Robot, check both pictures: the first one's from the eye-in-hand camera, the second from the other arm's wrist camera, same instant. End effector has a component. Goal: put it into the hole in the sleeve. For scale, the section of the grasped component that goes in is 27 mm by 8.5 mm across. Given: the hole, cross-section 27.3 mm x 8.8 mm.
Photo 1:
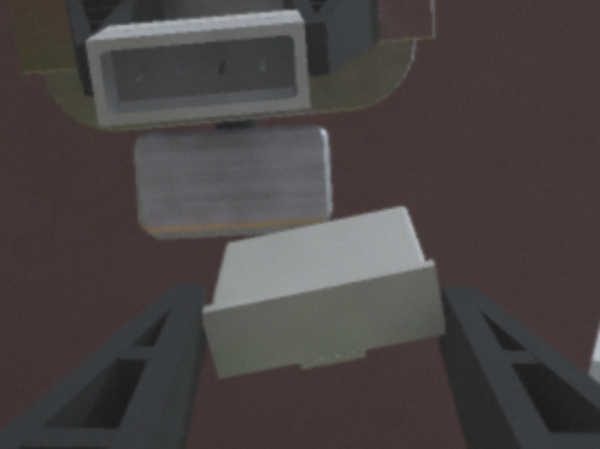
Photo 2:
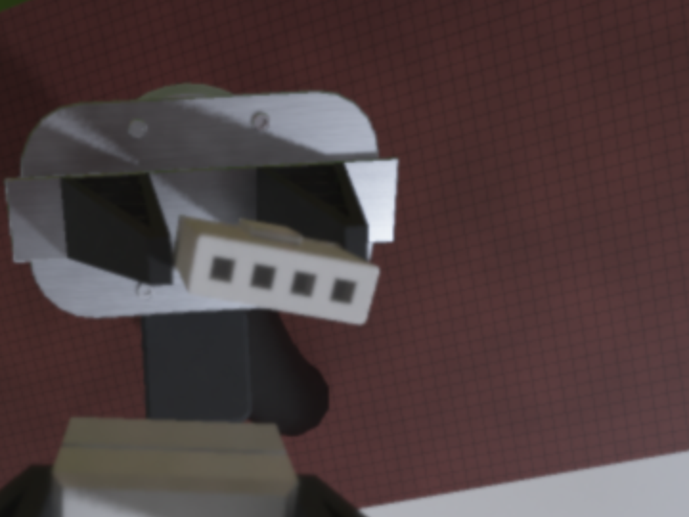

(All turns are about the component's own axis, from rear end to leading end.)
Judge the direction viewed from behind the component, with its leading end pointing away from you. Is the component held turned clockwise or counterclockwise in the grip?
counterclockwise
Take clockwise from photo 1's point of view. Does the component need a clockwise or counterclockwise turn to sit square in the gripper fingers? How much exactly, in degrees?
12.9 degrees clockwise
